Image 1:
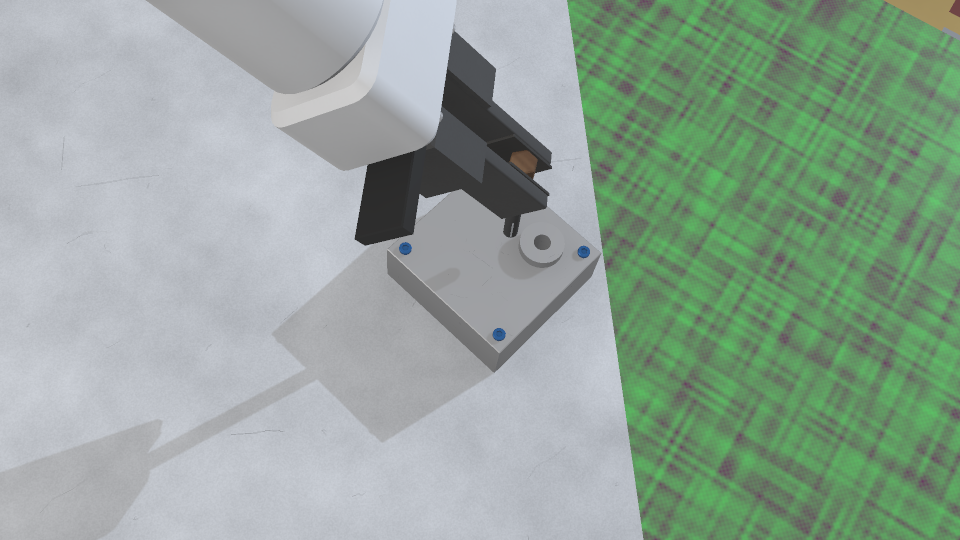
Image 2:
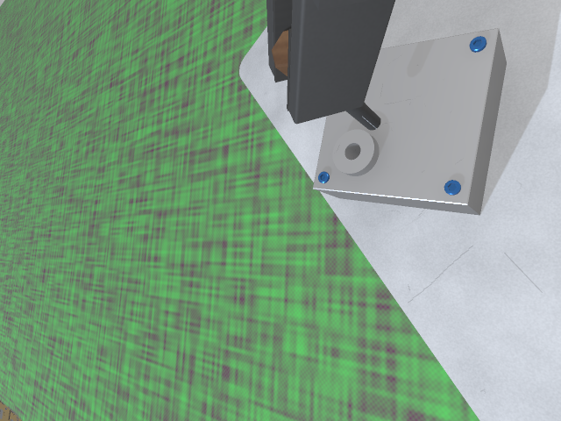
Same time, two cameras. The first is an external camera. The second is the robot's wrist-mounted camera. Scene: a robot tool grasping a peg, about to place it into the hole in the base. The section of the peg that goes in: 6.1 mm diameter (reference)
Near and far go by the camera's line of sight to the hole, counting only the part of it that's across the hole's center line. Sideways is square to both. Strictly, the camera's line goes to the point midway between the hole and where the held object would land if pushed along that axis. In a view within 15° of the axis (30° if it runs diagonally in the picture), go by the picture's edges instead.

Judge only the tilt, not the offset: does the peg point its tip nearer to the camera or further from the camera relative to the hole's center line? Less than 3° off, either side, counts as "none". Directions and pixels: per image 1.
none

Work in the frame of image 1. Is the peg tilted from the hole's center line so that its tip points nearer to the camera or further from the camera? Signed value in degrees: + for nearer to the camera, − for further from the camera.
+1

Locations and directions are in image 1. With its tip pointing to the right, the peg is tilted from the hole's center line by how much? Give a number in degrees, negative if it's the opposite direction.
+1
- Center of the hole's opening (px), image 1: (542, 242)
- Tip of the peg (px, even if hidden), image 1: (510, 232)
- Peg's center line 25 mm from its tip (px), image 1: (515, 203)
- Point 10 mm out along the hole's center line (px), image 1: (545, 232)
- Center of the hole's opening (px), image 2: (352, 151)
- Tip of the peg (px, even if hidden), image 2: (374, 123)
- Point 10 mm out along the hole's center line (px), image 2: (341, 144)
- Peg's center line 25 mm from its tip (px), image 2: (344, 97)
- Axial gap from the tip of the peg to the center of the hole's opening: 7.2 mm
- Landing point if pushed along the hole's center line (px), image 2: (381, 129)
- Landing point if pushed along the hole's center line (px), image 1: (508, 239)
